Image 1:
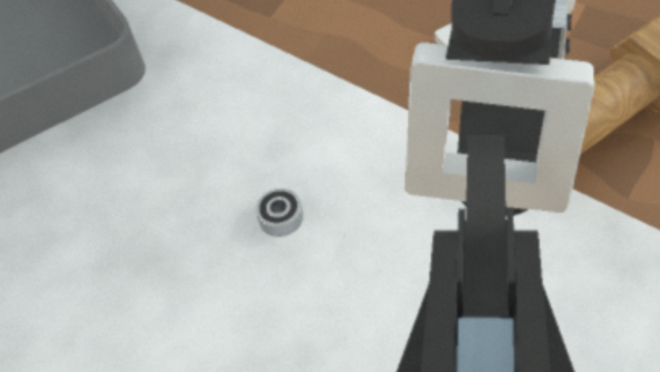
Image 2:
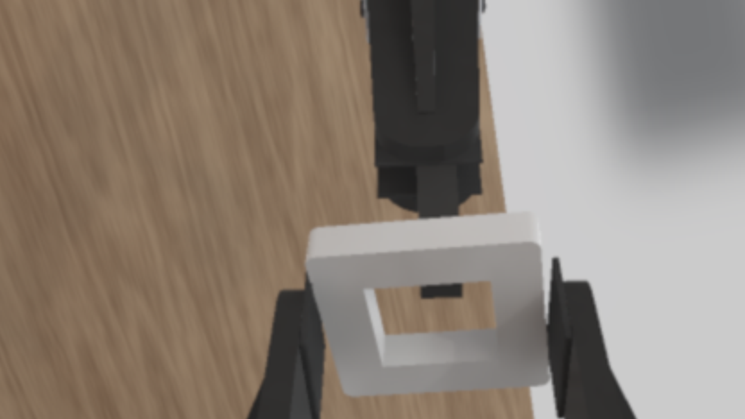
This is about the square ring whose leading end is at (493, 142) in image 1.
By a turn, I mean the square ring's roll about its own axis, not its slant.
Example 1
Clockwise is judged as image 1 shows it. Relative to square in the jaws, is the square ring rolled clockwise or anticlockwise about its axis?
clockwise
